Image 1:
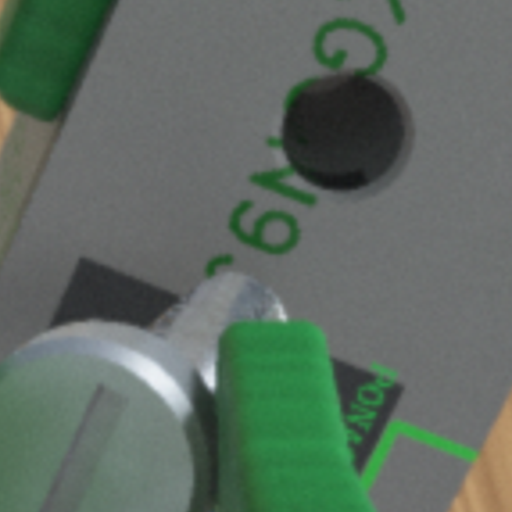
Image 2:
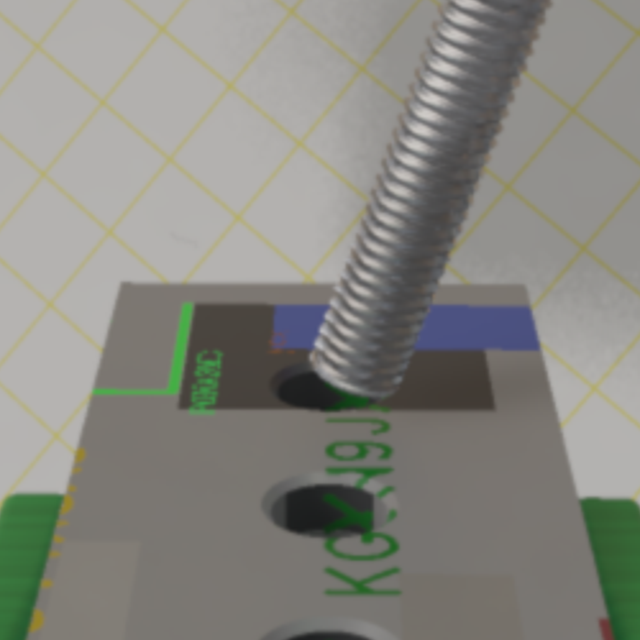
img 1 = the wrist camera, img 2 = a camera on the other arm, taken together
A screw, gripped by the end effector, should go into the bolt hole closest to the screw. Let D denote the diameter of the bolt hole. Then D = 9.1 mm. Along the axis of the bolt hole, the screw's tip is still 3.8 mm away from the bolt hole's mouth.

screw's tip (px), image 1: (235, 324)
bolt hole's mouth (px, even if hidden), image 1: (225, 379)
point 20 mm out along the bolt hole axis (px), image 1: (240, 492)
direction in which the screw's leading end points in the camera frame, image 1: [0.25, -0.16, 0.95]
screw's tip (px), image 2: (354, 373)
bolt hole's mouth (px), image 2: (329, 385)
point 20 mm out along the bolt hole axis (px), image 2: (331, 163)
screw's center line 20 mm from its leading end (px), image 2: (436, 157)
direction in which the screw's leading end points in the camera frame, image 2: [-0.31, 0.81, 0.49]
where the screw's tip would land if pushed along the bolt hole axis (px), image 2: (353, 414)
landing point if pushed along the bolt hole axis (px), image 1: (232, 305)

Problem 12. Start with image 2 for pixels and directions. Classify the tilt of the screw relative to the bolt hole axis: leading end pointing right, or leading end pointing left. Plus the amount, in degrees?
18 deg left

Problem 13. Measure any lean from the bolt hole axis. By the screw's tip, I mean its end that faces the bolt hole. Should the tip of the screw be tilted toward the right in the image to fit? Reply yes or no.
yes

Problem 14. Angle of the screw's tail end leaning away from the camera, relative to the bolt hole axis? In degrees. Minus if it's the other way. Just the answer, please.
-3

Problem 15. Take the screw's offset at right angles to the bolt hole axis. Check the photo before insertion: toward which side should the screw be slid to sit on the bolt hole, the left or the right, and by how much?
The left, 2.1 mm

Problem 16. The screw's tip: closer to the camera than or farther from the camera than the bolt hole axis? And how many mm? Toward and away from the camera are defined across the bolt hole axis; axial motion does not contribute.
5.7 mm closer

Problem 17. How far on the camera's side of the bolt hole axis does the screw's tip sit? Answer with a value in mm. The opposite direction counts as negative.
5.7
